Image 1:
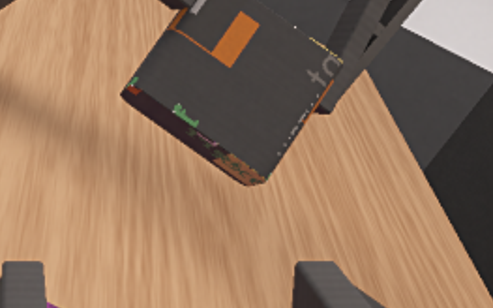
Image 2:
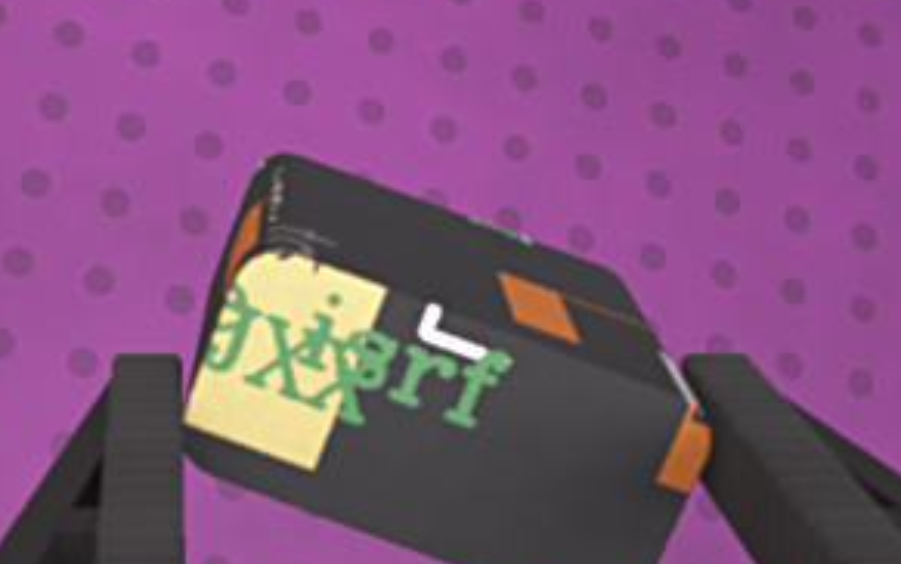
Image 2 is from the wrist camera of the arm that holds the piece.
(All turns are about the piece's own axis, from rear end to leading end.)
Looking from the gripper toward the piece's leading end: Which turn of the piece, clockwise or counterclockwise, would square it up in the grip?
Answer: counterclockwise
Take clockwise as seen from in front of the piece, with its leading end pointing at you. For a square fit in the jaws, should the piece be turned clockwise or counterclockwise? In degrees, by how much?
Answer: clockwise, 19°
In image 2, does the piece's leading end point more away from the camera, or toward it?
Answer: away
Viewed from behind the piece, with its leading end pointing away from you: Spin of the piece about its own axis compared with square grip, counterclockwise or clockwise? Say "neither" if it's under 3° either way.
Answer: clockwise
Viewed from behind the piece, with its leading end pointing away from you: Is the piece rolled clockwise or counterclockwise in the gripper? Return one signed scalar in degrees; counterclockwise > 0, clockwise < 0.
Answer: -19
